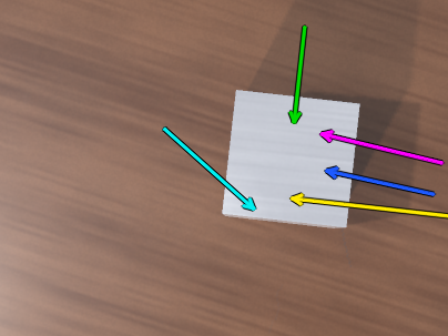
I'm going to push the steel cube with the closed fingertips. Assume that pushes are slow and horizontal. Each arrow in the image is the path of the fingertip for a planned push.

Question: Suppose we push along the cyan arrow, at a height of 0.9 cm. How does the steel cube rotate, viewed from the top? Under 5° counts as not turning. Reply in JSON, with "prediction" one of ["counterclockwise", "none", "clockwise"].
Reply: {"prediction": "counterclockwise"}
